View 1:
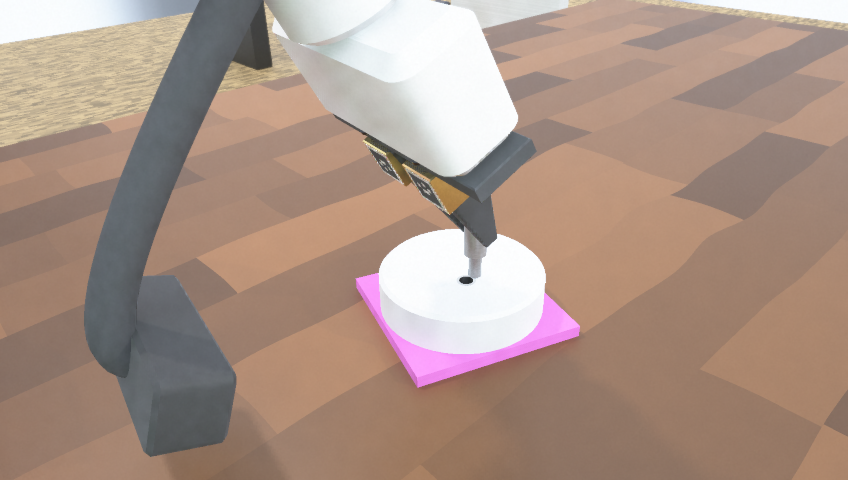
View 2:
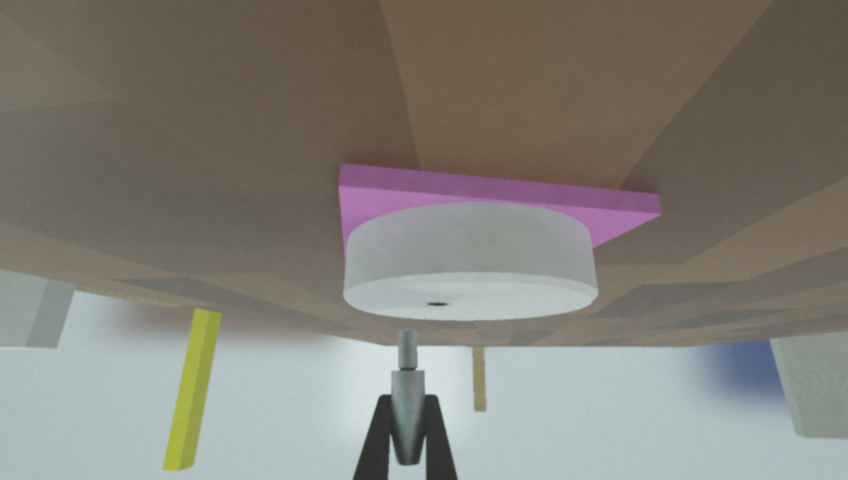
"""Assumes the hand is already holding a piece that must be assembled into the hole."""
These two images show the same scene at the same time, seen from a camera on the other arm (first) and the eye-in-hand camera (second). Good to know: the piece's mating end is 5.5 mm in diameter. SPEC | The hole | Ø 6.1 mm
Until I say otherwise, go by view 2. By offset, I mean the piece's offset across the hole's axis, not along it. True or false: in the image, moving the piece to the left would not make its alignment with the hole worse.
False
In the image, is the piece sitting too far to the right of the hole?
No
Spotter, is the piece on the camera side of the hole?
Yes
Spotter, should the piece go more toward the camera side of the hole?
No
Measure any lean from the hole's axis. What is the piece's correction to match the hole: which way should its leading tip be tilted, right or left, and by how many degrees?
Right, 1.7 degrees
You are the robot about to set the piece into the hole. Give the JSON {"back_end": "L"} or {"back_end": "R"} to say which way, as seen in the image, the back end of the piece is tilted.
{"back_end": "R"}
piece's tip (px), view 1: (474, 276)
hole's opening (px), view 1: (466, 280)
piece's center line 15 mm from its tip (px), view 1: (475, 244)
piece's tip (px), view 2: (407, 329)
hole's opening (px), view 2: (437, 304)
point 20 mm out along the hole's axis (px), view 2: (437, 376)
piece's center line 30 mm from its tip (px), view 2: (408, 447)
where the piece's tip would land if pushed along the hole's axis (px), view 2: (408, 302)
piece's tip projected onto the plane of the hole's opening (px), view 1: (474, 291)
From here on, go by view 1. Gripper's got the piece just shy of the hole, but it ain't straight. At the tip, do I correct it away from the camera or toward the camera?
Away
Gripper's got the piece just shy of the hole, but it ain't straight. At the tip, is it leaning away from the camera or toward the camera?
Toward
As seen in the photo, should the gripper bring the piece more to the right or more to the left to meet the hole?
It should bring it more to the left.
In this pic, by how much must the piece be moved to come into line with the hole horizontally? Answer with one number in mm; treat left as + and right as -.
+4 mm
